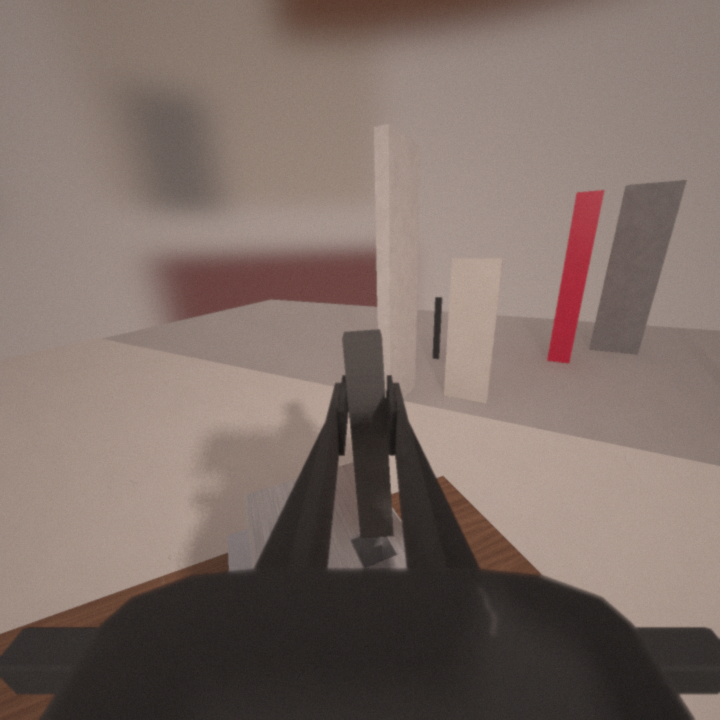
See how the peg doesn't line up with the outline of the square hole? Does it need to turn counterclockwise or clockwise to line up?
counterclockwise

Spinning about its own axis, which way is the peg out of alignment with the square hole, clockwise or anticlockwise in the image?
It's out clockwise.

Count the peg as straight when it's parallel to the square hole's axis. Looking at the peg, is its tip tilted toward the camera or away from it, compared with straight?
toward

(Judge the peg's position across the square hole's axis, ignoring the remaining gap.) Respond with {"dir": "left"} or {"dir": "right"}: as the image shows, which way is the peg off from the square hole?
{"dir": "right"}

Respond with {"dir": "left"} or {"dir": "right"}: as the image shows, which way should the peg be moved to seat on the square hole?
{"dir": "left"}

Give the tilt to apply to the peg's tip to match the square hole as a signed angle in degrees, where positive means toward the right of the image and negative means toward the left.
-2°

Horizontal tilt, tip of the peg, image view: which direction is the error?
Right
